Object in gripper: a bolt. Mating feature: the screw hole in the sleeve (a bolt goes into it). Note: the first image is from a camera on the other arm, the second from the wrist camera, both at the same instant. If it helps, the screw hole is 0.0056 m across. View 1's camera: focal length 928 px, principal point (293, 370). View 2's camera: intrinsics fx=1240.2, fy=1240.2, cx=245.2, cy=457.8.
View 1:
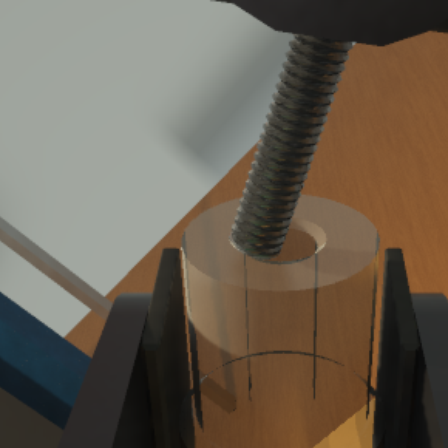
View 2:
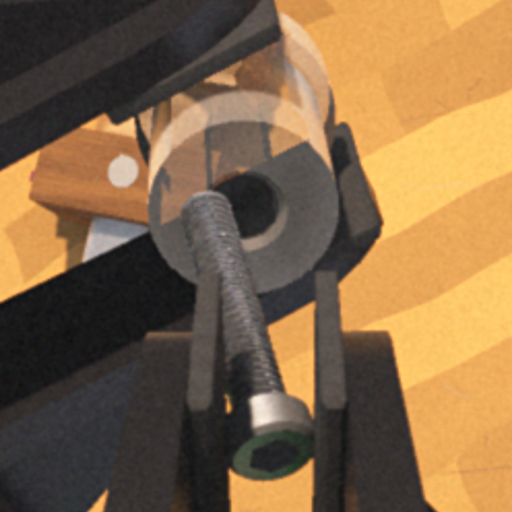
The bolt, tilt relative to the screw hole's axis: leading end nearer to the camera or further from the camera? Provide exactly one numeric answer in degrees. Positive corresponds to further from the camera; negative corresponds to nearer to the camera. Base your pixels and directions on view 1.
-1.1

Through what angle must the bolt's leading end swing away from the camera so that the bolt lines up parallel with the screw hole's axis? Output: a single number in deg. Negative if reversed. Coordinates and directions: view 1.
1.1

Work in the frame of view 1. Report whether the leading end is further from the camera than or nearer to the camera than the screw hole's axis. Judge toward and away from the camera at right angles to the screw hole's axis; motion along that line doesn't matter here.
nearer

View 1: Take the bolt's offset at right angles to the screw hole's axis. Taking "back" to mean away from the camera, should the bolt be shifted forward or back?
back

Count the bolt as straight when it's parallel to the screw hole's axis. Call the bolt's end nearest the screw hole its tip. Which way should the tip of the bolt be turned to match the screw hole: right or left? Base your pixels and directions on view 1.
Right

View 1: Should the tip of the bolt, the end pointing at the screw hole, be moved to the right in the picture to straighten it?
Yes
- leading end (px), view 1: (254, 245)
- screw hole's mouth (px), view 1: (280, 238)
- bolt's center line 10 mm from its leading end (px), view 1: (296, 117)
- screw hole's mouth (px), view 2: (243, 211)
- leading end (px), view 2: (205, 209)
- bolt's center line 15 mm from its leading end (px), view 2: (245, 353)
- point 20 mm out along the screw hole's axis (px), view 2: (256, 352)
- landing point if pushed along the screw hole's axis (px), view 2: (205, 205)
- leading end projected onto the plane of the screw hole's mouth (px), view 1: (254, 254)
